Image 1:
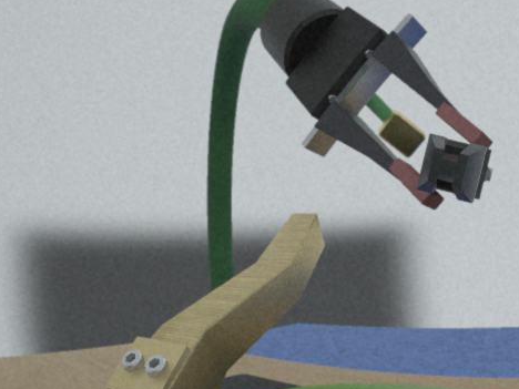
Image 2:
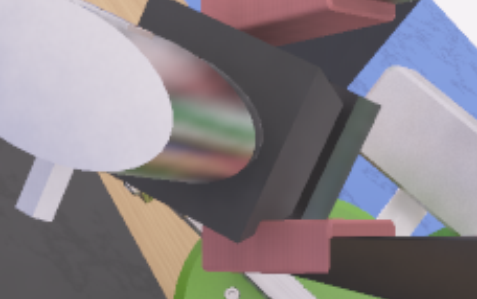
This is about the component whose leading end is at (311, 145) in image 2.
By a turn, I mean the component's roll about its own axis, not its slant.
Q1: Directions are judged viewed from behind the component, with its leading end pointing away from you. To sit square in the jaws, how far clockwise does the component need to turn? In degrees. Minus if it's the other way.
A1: -27
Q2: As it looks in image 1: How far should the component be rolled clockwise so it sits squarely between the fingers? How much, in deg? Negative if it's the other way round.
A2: +27
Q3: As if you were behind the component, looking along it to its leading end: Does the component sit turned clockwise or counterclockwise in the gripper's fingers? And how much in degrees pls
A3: clockwise, 27 deg
